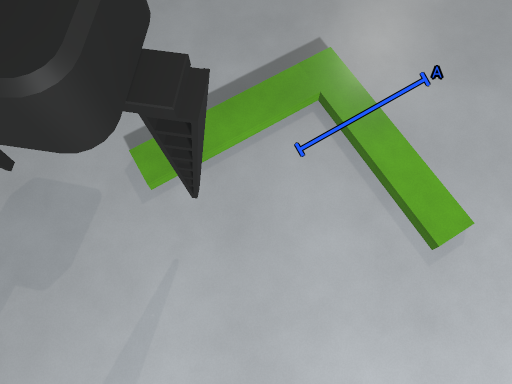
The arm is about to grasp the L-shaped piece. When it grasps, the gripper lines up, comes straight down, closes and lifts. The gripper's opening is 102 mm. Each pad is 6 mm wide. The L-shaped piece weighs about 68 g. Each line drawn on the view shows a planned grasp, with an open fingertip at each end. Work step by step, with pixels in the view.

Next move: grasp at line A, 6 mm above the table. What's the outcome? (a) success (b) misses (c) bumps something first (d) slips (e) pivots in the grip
Open fingertips: (299, 149) and (425, 79)
Way in: clear.
The fingers overlap it by 4 mm from their tips.
Width at the pads: 26 mm
Once gripped, the pads press on it head-on.
Weight: about 68 g
Center of mass: (307, 133), 36 mm horizontally from the middle of where it's gripped
The pads can hold that.
Answer: a
